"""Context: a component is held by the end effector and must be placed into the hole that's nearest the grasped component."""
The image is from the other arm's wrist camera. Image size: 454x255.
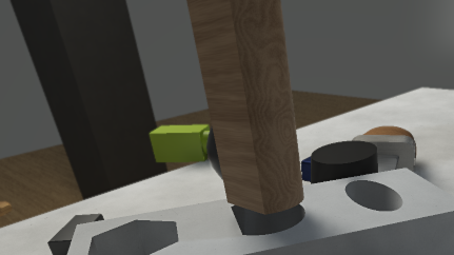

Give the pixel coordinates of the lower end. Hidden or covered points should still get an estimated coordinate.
(264,201)
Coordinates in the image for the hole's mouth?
(262,215)
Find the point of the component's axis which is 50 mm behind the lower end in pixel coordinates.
(246,93)
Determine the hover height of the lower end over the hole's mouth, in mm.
7.8 mm
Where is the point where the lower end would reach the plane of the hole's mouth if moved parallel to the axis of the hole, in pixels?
(266,216)
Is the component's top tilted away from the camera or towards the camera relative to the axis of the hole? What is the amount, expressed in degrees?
Away, 6°
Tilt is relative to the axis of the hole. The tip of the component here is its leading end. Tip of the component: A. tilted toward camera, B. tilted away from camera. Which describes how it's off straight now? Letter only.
A
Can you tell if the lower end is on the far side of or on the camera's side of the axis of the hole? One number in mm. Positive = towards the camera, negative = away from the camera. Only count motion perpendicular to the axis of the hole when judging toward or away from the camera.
1.5
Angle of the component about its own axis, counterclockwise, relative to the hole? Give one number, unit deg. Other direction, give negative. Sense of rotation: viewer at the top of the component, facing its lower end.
23
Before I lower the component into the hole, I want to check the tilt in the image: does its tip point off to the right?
Yes
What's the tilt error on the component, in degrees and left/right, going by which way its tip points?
2° right
